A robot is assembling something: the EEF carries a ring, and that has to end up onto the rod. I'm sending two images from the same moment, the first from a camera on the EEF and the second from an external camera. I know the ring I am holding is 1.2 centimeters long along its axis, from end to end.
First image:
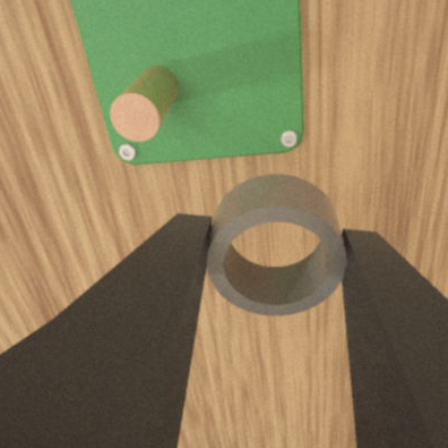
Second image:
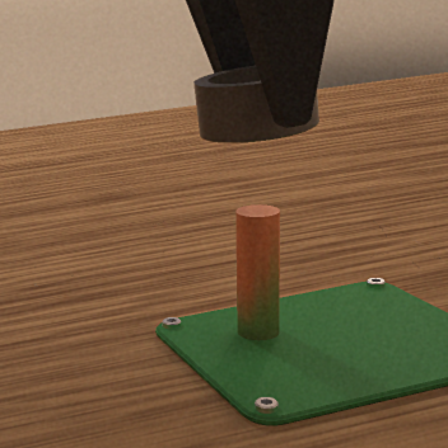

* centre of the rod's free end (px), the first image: (135,118)
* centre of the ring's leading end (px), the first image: (275,229)
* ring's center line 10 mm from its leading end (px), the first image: (276,258)
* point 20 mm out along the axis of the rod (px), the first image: (114,144)
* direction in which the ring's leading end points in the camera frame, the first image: [-0.02, -0.62, 0.79]
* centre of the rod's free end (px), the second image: (257,210)
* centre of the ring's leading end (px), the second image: (258,128)
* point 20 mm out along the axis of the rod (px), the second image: (257,139)
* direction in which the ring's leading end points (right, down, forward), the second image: [0.16, 0.94, 0.30]
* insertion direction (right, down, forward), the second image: [0.08, 0.95, 0.31]
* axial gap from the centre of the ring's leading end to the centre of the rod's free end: 30.6 mm
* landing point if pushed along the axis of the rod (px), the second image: (259,255)
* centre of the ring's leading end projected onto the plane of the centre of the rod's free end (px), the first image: (269,174)

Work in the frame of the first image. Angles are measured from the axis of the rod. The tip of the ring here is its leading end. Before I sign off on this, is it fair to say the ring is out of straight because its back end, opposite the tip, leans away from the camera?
Yes

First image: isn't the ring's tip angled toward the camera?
yes

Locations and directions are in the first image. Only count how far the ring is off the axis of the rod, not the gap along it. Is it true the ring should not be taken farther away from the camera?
Yes

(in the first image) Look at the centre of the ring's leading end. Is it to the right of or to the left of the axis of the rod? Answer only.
right

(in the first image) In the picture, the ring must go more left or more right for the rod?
More left

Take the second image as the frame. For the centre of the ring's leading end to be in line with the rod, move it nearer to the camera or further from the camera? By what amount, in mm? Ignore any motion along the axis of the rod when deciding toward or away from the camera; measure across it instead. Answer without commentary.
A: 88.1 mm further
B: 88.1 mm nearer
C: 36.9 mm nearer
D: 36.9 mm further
D

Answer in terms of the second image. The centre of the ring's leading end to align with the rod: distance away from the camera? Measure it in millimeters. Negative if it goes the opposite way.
36.9
